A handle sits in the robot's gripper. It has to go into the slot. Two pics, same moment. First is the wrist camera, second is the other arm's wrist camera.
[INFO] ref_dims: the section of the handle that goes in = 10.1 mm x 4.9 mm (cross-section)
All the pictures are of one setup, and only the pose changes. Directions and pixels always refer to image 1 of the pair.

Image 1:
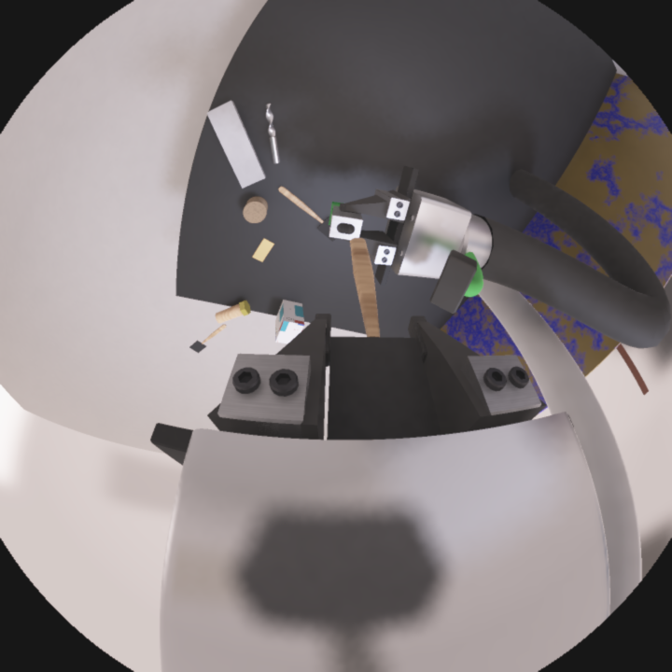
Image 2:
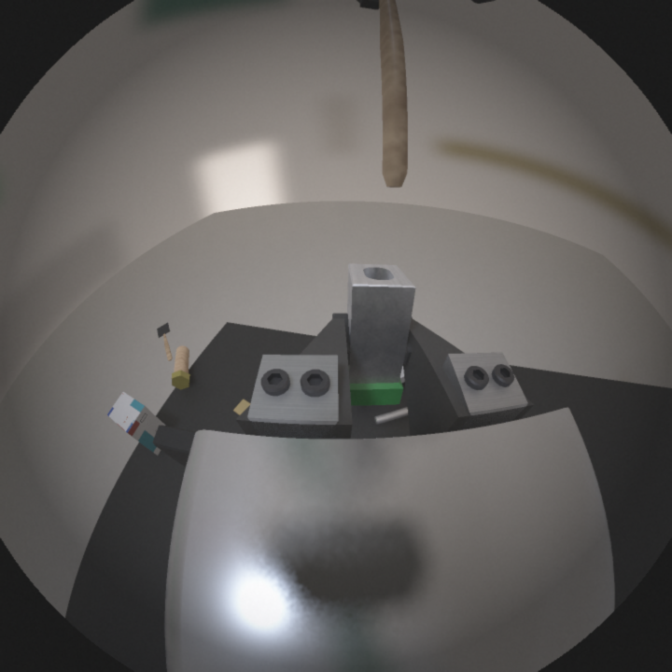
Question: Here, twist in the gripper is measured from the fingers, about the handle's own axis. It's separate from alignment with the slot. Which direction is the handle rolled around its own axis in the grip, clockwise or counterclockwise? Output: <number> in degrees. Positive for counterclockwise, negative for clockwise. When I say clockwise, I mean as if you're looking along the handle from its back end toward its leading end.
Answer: 0
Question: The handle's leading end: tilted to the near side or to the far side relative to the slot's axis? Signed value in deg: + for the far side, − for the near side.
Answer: 0
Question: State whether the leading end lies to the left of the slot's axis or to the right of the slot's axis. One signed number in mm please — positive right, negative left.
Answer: 7.0
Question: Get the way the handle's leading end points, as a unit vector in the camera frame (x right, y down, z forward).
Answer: [0.01, -0.68, 0.73]
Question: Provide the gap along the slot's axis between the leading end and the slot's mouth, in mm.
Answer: 27.2 mm

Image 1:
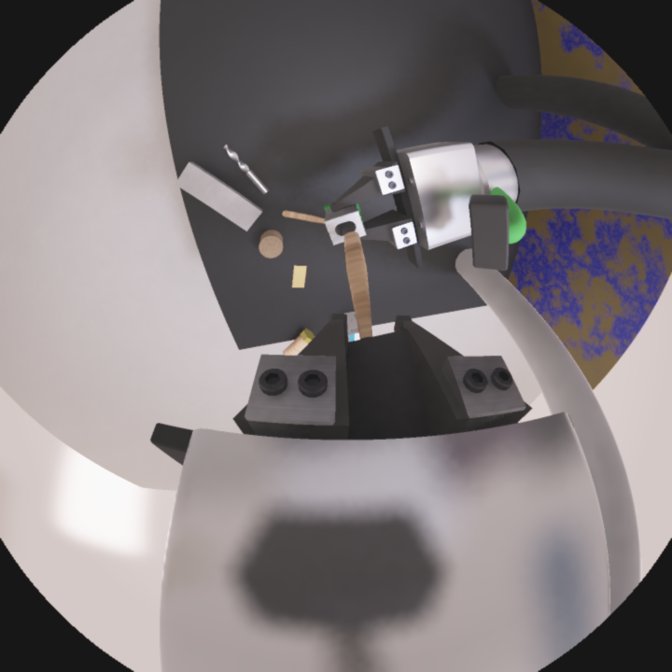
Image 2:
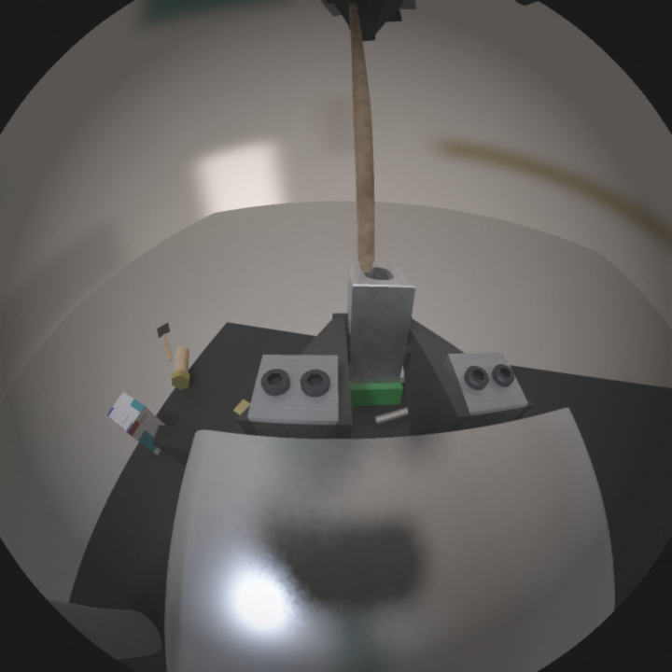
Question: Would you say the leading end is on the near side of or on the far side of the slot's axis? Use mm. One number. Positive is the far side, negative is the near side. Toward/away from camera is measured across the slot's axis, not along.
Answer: 3.8
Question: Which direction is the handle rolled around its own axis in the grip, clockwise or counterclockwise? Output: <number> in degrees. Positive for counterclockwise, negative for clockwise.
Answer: 18
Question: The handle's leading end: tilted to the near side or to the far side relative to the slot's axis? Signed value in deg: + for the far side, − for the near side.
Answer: -2
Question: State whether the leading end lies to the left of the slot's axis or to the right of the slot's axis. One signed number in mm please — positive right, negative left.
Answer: 3.1
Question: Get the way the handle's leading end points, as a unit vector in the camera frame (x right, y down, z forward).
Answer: [-0.01, -0.72, 0.70]
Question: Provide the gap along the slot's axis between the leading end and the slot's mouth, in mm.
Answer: 1.7 mm

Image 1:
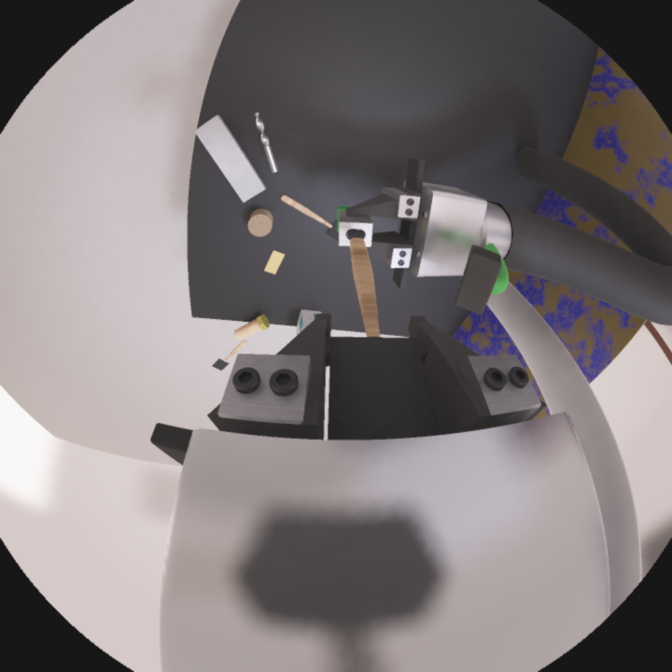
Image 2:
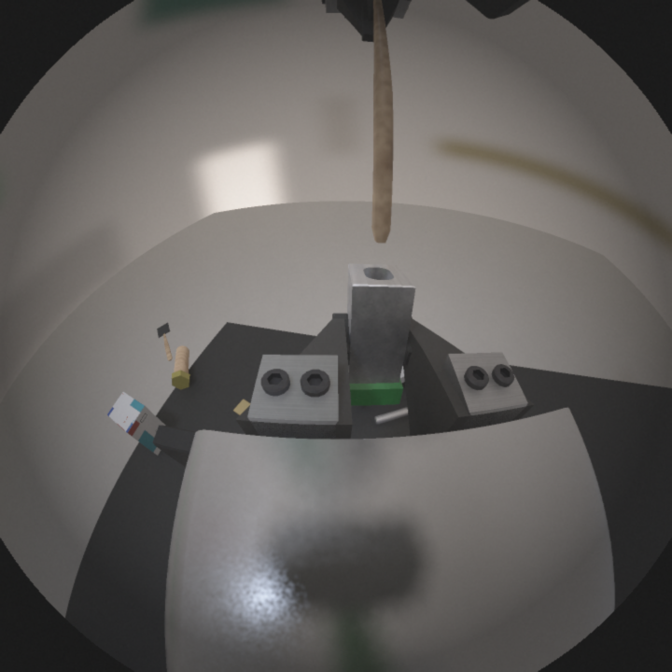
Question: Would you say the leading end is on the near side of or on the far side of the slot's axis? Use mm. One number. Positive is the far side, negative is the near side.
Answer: 0.0
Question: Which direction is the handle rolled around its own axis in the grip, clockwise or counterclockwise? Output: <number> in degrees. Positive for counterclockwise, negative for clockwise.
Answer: 0
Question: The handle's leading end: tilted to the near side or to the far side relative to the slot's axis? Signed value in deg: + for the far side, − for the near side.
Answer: 0
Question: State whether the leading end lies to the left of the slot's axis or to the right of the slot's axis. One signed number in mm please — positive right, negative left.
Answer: 0.0
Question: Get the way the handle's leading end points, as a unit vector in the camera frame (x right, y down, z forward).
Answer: [0.01, -0.68, 0.73]
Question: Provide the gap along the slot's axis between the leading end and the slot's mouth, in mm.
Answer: 10.3 mm
